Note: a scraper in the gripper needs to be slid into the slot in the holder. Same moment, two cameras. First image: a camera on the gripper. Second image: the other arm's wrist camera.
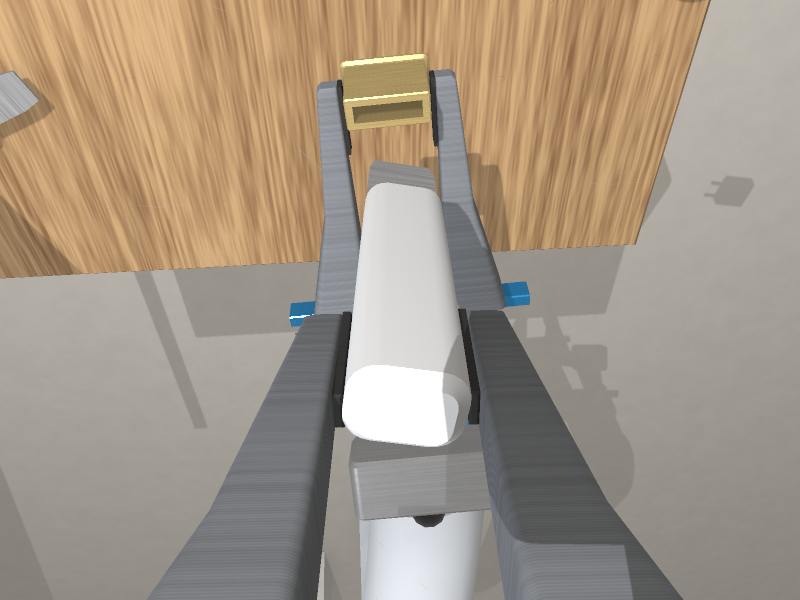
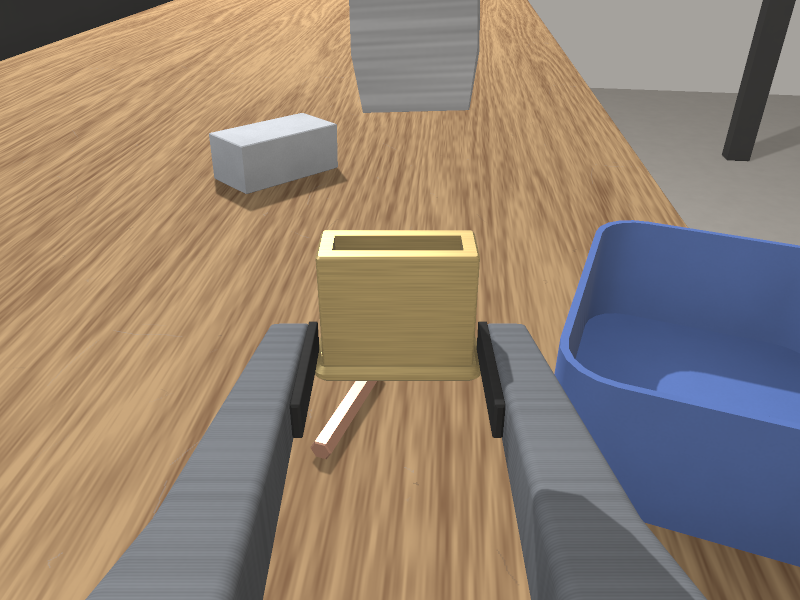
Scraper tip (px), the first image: (401, 165)
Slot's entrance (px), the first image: (388, 112)
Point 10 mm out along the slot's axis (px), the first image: (389, 129)
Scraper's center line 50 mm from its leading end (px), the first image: (402, 237)
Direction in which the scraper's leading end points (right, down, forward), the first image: [0.00, -0.49, 0.87]
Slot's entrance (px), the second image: (397, 242)
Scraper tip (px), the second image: (415, 111)
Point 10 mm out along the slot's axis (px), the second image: (397, 185)
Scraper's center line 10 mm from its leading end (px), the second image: (414, 37)
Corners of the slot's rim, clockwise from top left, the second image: (334, 235), (461, 235), (463, 250), (331, 250)
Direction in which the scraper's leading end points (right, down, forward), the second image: [0.02, 0.97, 0.24]
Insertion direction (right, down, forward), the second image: [0.00, 0.86, 0.50]
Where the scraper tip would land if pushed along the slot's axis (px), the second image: (413, 254)
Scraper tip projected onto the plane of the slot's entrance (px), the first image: (397, 123)

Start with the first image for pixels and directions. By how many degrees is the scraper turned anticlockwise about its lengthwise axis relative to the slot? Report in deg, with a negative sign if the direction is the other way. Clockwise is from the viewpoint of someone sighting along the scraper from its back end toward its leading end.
-14

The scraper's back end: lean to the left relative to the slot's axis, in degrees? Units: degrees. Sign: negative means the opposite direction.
1

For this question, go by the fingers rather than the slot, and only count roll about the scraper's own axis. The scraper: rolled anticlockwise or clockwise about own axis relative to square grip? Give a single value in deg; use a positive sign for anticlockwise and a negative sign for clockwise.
-10

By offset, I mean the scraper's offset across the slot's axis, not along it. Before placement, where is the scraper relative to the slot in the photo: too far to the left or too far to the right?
It's too far to the right.

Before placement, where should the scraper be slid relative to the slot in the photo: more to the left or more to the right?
It should be slid more to the left.

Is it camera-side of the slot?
No.

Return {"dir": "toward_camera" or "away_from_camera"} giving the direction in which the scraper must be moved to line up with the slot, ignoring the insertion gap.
{"dir": "toward_camera"}

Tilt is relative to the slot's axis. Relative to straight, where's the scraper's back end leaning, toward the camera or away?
It's leaning toward the camera.

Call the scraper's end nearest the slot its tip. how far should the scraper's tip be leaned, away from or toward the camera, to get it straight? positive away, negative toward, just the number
-16°
